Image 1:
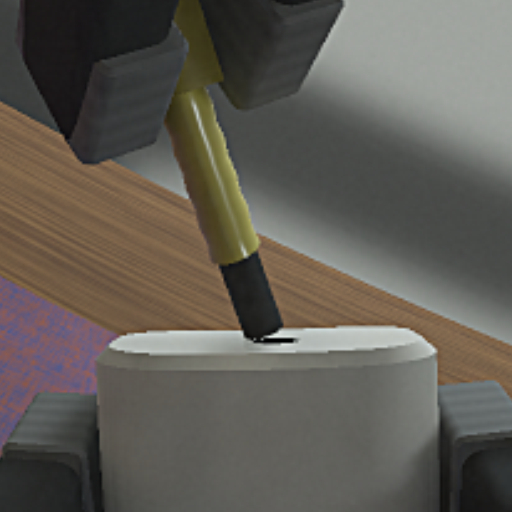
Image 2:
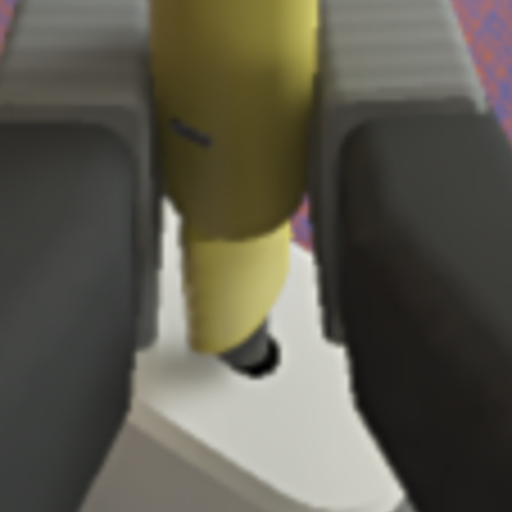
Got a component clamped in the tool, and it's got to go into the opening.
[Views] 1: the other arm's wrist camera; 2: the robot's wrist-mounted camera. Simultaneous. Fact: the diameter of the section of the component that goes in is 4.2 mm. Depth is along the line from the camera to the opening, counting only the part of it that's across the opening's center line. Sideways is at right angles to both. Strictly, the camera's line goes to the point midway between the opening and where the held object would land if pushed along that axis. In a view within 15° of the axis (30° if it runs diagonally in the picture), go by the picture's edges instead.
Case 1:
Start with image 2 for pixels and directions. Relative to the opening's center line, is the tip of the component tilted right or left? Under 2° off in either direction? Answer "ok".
Right
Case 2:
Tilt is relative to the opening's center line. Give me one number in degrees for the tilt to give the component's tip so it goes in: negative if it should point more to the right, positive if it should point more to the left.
+16°
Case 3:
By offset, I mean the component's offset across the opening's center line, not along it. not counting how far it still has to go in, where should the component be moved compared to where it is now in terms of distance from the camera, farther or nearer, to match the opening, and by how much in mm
farther, 1 mm
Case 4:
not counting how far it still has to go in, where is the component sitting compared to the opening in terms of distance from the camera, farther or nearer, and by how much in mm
nearer, 1 mm
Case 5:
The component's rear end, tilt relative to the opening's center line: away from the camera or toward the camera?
Toward
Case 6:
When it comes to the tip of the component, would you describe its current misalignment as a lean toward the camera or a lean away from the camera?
Away
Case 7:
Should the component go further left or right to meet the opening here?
right
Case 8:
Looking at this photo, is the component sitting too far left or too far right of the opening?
It's sitting too far left.
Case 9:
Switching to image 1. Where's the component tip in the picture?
(264, 331)
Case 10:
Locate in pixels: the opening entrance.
(275, 340)
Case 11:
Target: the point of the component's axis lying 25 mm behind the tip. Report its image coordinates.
(184, 100)
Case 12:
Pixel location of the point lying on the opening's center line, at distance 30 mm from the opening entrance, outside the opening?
(268, 56)
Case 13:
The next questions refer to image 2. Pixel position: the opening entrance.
(251, 351)
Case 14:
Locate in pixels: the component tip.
(239, 343)
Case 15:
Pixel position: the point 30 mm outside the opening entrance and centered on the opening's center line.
(420, 162)
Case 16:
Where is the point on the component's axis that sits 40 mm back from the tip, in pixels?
(232, 52)
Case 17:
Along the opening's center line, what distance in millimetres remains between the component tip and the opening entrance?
1 mm
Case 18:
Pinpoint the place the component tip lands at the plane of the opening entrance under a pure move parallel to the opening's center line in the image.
(234, 348)
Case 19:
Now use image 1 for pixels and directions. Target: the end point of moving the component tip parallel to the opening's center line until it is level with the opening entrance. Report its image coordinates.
(264, 341)
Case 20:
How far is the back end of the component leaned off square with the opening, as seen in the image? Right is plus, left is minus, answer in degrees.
-17°
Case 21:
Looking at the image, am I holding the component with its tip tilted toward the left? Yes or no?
No
